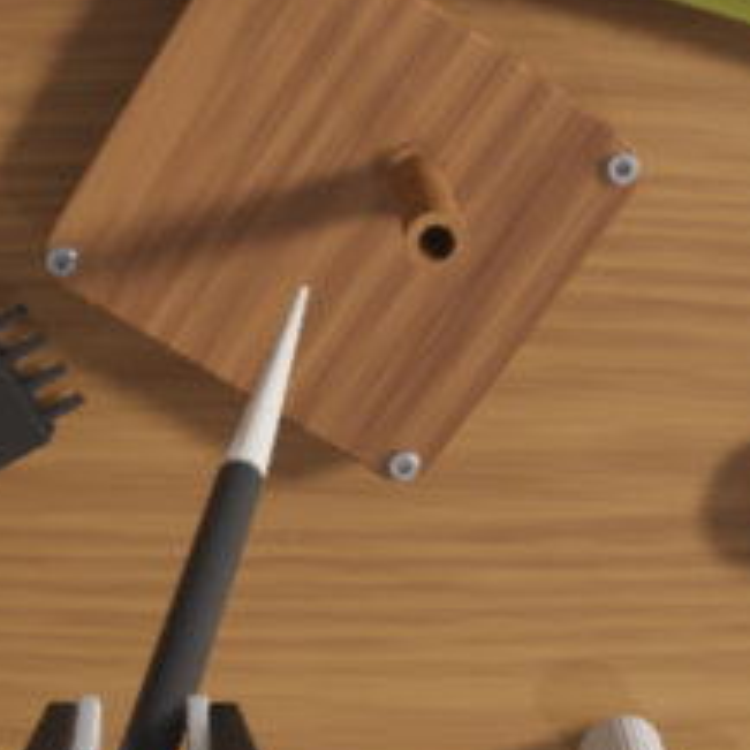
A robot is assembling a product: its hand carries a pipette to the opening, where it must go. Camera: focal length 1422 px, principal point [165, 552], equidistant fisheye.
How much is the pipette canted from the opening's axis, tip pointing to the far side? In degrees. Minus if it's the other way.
-13
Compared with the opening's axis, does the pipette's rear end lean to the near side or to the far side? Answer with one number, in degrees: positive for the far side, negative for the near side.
13
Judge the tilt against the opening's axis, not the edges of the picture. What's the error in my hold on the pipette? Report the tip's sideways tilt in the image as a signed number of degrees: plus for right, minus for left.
11°
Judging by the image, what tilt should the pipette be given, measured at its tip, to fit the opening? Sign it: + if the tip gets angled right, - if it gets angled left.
-11°
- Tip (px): [303, 289]
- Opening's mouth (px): [436, 242]
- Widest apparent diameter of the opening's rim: 38 px
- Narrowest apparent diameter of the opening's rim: 37 px
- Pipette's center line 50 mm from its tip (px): [233, 499]
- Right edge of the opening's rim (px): [455, 240]
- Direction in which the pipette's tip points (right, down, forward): [0.25, -0.66, 0.71]
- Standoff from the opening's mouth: 24.3 mm
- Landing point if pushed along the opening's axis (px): [304, 246]
